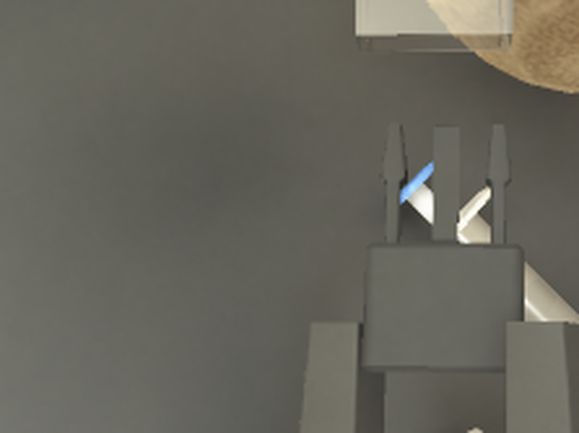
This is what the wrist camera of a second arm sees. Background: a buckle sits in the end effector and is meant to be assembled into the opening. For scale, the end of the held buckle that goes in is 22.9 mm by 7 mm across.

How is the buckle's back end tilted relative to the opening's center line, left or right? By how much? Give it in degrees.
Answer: Left, 1 deg

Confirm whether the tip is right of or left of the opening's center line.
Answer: Right

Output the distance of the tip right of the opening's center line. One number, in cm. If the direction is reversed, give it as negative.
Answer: +0.21

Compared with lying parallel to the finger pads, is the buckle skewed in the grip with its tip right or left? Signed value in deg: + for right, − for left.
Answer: 0

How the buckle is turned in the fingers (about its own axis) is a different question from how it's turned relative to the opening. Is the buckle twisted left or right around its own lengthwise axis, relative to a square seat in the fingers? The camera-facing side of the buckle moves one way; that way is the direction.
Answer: Right

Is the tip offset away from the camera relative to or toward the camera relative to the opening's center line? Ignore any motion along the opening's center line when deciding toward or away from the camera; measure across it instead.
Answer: Away

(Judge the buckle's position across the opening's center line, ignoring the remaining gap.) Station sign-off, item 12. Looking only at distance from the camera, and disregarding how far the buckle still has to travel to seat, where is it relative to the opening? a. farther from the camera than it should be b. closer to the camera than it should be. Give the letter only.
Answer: a

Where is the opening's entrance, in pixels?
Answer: (434,43)

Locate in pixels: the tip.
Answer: (447,128)

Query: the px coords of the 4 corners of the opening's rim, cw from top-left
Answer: (365,37), (502,36), (500,48), (368,50)

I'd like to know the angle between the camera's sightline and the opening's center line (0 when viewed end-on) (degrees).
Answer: 73 deg

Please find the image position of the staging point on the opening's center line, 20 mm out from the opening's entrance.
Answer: (435,156)

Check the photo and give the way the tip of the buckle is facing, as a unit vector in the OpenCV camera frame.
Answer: [0.01, -0.95, 0.31]

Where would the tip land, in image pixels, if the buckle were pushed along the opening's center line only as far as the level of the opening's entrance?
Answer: (446,55)

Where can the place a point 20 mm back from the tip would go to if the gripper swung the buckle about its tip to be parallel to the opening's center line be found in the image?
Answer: (448,241)
